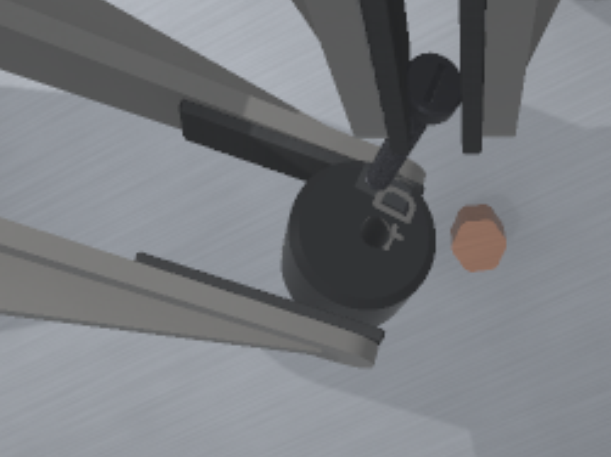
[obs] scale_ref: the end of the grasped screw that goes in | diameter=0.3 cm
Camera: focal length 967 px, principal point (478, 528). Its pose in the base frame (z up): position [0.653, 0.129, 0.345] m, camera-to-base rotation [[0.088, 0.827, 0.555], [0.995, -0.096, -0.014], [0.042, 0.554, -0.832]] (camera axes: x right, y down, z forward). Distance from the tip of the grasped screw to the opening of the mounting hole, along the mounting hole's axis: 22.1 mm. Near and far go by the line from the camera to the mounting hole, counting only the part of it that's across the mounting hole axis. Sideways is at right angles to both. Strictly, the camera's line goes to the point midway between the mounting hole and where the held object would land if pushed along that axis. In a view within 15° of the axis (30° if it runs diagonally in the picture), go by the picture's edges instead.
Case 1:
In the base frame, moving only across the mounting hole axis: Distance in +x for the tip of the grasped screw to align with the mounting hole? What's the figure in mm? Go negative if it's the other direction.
0.5

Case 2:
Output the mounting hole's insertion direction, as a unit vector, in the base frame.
[0.50, -0.27, -0.82]

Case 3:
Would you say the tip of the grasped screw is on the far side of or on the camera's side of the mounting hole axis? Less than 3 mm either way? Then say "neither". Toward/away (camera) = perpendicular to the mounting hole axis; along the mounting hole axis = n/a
neither

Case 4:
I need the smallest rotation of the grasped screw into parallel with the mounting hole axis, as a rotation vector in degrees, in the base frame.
[2, 0, 1]

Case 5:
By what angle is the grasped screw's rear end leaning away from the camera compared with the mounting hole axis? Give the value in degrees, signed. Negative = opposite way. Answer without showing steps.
1.1

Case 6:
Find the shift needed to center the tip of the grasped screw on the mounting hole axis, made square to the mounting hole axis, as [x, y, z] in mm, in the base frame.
[0.5, 3.1, -0.7]

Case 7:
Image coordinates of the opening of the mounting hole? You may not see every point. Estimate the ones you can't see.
(375, 232)

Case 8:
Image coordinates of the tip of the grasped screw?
(377, 179)

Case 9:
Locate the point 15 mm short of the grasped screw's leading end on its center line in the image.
(406, 130)

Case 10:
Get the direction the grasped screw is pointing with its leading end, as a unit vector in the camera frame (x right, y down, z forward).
[-0.29, -0.02, 0.96]

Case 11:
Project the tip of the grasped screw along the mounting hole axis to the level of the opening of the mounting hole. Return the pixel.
(352, 232)
